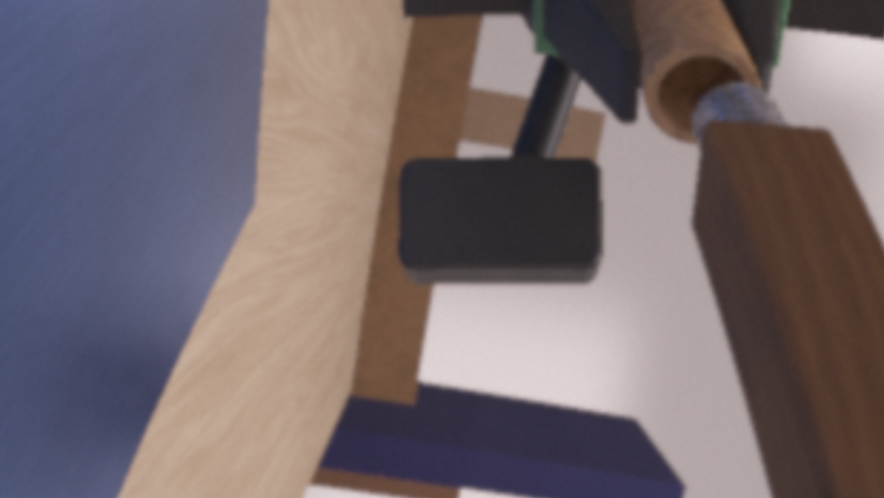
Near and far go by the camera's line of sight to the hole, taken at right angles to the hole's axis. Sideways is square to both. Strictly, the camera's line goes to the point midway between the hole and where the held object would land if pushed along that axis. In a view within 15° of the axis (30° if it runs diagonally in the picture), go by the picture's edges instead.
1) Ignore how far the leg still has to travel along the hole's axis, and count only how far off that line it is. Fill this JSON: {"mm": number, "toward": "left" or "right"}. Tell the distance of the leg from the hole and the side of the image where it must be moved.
{"mm": 4.0, "toward": "left"}

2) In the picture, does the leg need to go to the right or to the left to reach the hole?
It needs to go to the left.

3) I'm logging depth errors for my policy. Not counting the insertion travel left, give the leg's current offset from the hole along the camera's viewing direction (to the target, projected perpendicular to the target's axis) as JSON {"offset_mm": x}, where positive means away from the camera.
{"offset_mm": 2.6}

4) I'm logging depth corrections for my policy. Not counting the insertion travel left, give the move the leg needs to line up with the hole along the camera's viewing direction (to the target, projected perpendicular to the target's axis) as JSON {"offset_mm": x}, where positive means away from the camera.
{"offset_mm": -2.6}

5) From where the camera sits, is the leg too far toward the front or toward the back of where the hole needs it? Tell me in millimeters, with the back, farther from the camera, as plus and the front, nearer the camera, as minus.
+2.6 mm
